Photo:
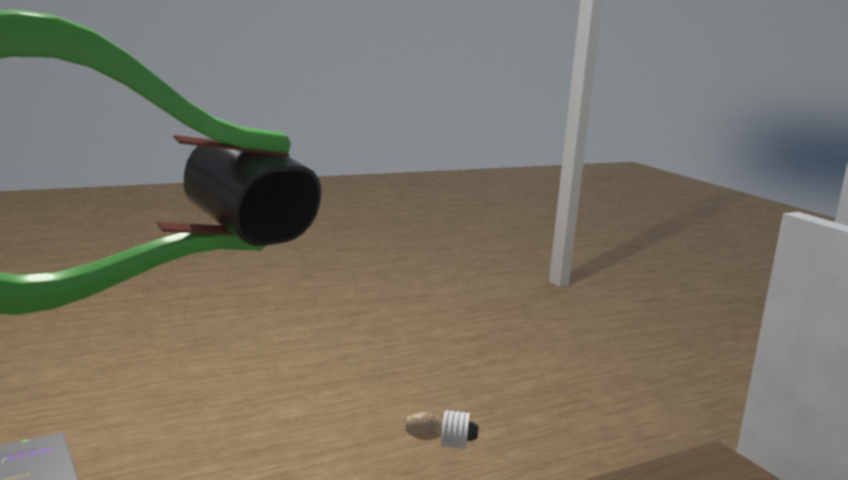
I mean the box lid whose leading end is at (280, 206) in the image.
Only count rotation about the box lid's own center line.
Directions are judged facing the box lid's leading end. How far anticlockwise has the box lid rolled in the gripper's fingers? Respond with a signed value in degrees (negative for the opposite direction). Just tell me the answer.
+5.7
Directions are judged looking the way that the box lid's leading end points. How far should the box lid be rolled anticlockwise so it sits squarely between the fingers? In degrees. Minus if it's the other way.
+5.7
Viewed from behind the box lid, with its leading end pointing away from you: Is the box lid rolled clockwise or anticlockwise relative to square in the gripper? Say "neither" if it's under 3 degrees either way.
Clockwise
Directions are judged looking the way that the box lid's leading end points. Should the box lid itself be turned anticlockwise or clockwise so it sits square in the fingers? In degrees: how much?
5.7 degrees anticlockwise
